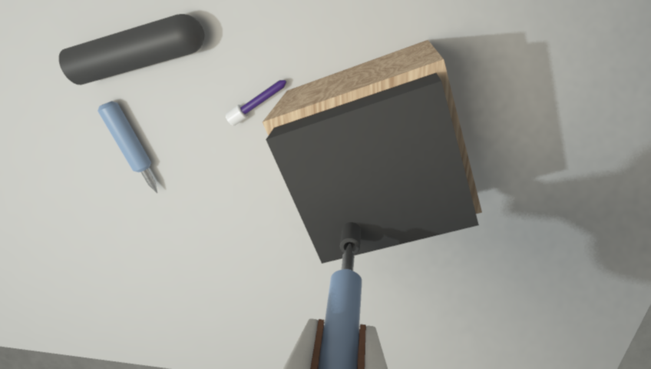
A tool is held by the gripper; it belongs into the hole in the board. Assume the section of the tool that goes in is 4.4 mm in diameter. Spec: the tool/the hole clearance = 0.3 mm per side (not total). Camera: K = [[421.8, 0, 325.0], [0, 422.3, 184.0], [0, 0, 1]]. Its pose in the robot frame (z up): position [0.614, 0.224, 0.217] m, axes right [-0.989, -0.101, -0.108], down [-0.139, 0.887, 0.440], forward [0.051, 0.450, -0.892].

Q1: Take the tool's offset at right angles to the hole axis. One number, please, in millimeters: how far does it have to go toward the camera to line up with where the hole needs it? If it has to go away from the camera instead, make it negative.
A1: -2.2 mm

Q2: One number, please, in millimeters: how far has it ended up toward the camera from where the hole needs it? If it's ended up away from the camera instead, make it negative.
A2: +2.2 mm

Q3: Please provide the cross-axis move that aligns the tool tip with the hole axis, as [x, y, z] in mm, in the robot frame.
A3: [-0.2, 2.2, 0.0]

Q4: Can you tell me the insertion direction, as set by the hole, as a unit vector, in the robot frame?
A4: [0.00, 0.00, -1.00]

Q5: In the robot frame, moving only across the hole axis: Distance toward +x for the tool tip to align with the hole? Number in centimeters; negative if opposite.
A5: -0.02

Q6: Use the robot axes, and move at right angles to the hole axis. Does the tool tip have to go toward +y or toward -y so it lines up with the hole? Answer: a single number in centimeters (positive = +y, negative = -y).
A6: 0.22

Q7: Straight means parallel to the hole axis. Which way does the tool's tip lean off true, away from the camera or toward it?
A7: Toward

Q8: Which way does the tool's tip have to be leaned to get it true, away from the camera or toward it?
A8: Away

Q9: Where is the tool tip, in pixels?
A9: (349, 244)

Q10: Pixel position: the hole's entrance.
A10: (349, 247)

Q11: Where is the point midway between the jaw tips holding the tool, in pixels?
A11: (341, 328)

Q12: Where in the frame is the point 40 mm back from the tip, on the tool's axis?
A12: (340, 336)

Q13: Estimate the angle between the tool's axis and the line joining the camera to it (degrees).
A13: 44 deg

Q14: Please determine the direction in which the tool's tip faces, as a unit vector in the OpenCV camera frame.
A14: [0.12, -0.59, 0.80]

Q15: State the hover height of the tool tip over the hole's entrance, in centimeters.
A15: 0.11 cm

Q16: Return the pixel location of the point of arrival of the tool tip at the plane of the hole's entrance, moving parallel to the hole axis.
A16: (349, 242)
